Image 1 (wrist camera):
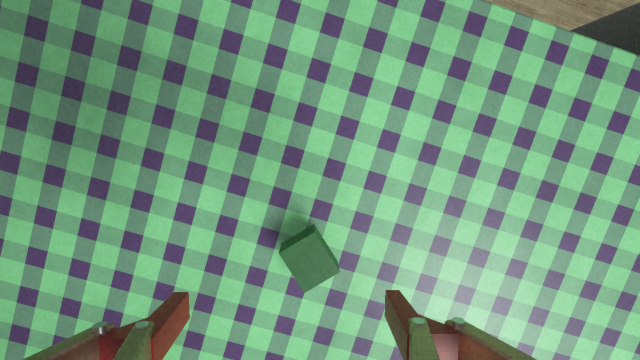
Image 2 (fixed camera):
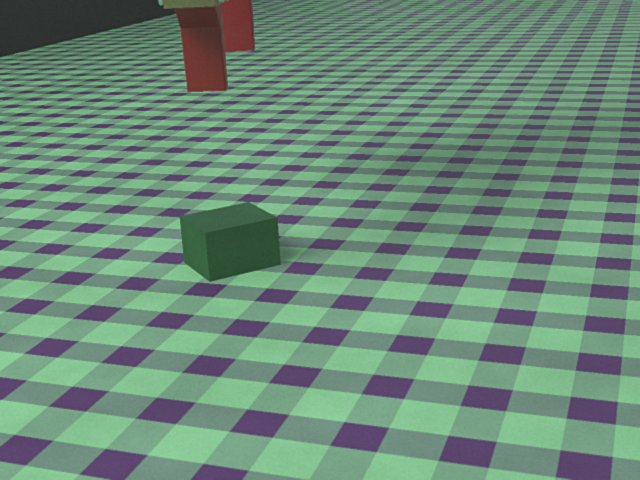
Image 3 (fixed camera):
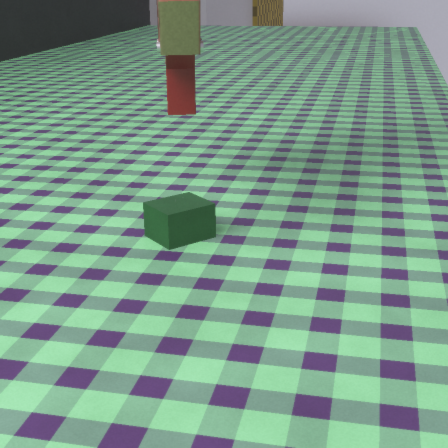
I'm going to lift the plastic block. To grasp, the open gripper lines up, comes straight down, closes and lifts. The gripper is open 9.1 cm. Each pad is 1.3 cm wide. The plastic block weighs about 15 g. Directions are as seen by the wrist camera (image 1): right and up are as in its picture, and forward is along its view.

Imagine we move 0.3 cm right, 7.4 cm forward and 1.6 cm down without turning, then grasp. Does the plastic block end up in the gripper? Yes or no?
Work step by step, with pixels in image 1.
Open fingertips: (235, 288) and (368, 287)
Their height above the table: 0.8 cm
Way in: clear.
The fingers overlap it by 1.2 cm from their tips.
They only catch its edge, so the first finger pushes it aside.
Answer: No
